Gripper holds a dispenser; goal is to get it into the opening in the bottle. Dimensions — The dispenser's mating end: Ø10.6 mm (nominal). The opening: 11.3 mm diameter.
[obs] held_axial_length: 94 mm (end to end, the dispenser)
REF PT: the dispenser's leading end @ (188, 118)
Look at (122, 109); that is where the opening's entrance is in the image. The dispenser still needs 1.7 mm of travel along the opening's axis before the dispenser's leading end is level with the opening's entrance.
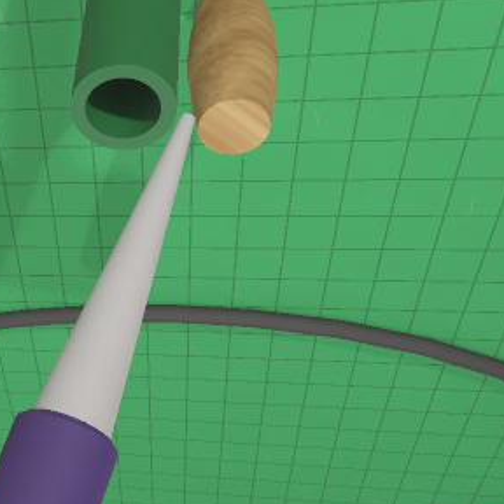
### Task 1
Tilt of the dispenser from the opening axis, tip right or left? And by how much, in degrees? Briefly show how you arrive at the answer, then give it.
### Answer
Tip at (188, 118)
50 mm back along its center line: (71, 422)
If it were straight, that would be at (181, 397)
The difference has a component of 108.5 px left
At about 8.51 px/mm, that's 108.5 / 8.51 = 12.7 mm
Its rear end leans asin(12.7 / 50) = 15° that way, so its tip points right
=> right, 15°

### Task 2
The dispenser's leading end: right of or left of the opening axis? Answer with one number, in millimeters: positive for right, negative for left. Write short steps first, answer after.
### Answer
Tip at (188, 118), opening at (122, 109)
Gap along the axis ≈ 1.7 mm
Pushed straight in, it lands at (188, 110)
Its miss has a component of 65.5 px right
Scale that way ≈ 6.84 px/mm
Offset = 65.5 / 6.84 = 9.6 mm
=> +9.6

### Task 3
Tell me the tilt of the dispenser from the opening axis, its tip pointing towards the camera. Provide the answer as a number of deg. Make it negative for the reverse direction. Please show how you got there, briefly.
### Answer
If it were straight, the dispenser would be seen about 38° from end-on
It's seen about 53° from end-on
Its rear end leans 53 - 38 = 15° farther from the camera, so its tip points closer to the camera
=> +15

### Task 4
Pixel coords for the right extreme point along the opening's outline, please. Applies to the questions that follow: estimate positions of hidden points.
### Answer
(161, 109)

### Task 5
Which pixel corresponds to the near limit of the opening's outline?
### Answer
(123, 77)

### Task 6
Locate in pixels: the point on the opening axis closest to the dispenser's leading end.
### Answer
(122, 116)
